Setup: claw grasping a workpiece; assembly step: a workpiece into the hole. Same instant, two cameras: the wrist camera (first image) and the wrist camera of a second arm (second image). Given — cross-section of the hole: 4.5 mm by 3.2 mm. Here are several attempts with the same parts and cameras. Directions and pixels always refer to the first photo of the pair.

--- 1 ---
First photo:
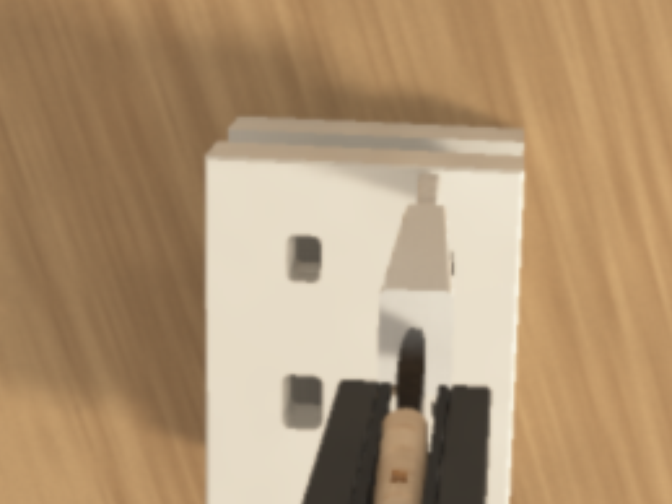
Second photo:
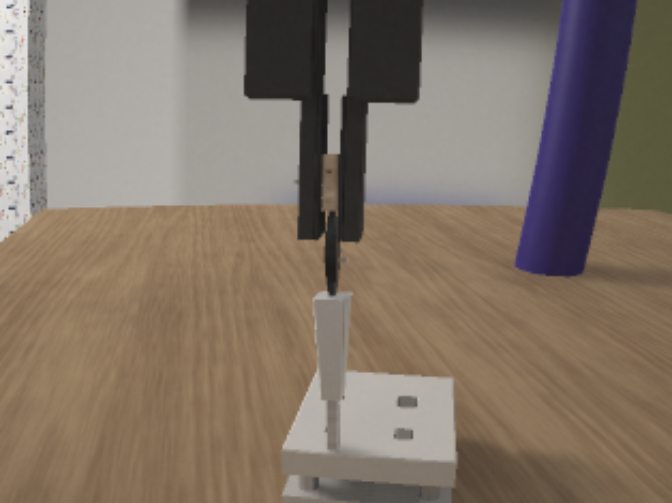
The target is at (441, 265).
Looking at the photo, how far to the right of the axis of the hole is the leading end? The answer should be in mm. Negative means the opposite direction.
-3

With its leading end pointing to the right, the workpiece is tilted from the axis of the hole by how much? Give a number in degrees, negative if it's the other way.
-3

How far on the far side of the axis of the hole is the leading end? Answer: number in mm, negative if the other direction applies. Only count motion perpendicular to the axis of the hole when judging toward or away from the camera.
-10

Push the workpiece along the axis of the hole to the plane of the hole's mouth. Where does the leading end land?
(429, 186)

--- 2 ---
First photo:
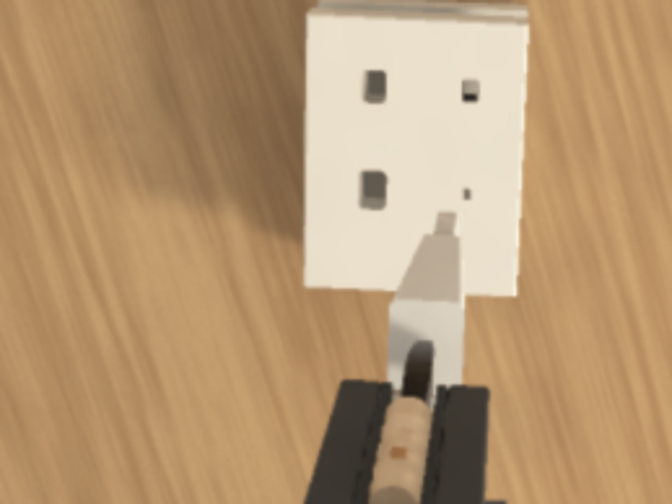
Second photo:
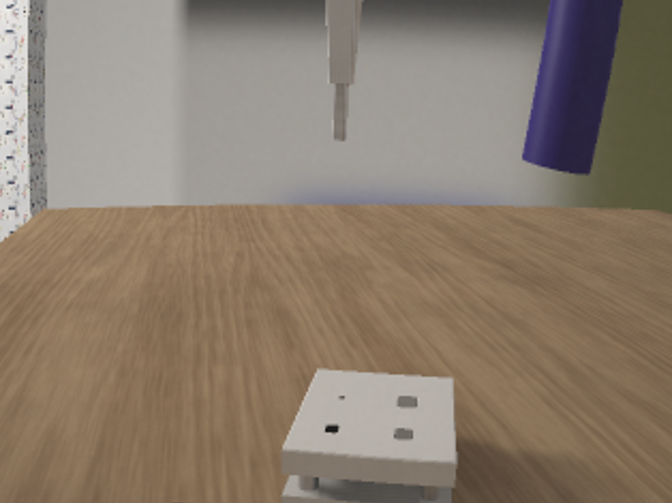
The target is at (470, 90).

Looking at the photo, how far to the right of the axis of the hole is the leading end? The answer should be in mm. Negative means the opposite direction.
0

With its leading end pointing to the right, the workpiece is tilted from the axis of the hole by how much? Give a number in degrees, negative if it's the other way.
0

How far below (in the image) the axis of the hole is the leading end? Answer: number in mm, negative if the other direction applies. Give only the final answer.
0

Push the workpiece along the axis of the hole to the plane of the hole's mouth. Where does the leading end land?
(470, 90)

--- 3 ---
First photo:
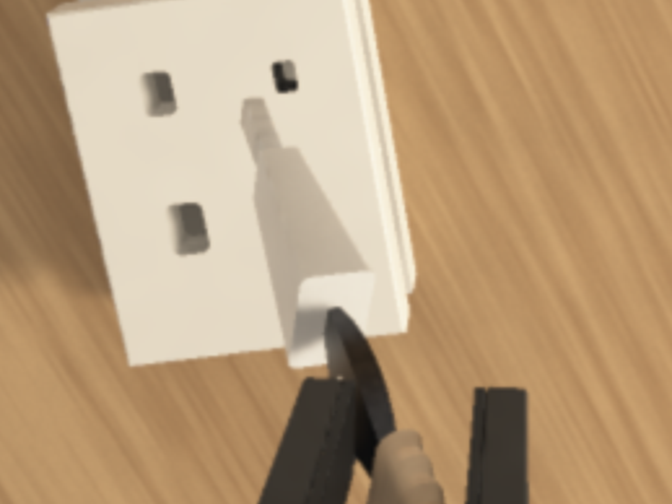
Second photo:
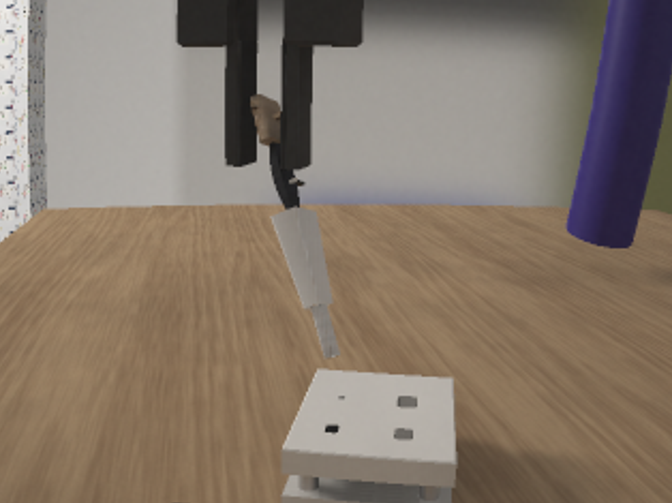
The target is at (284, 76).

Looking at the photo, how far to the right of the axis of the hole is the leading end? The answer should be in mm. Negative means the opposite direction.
0

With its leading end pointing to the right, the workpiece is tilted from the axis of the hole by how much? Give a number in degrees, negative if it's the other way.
-23

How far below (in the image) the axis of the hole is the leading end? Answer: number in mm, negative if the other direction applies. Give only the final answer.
-2

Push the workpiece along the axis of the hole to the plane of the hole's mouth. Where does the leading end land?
(282, 65)

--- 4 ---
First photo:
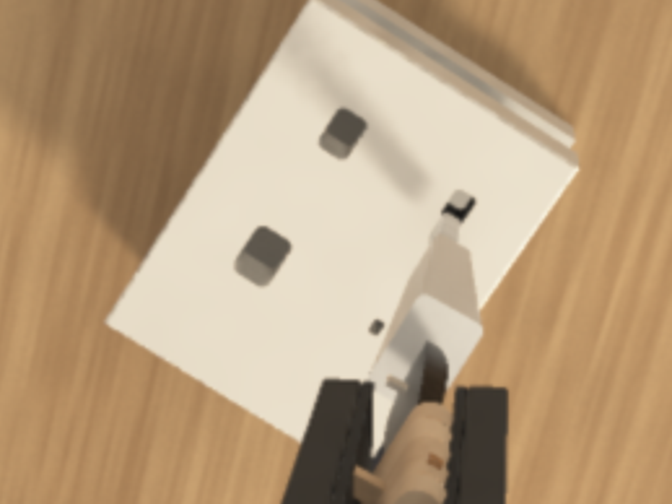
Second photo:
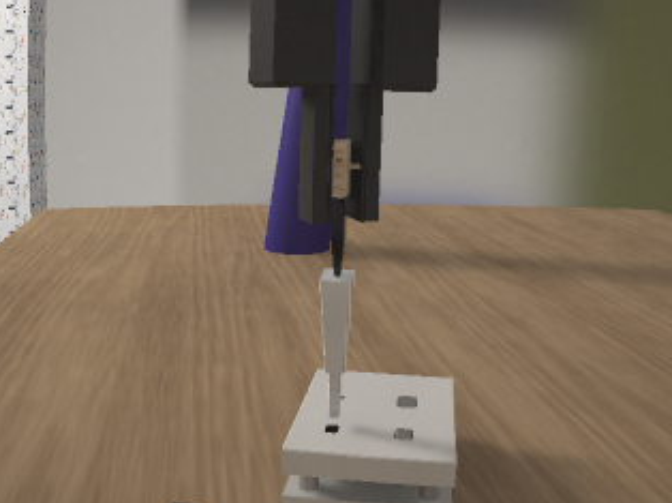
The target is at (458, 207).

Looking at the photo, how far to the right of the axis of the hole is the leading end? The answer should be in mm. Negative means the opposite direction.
-1

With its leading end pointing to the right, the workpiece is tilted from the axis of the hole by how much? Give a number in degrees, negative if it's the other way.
0

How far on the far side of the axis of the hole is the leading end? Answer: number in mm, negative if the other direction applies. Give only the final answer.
2

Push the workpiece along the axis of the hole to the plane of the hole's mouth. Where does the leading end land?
(446, 221)
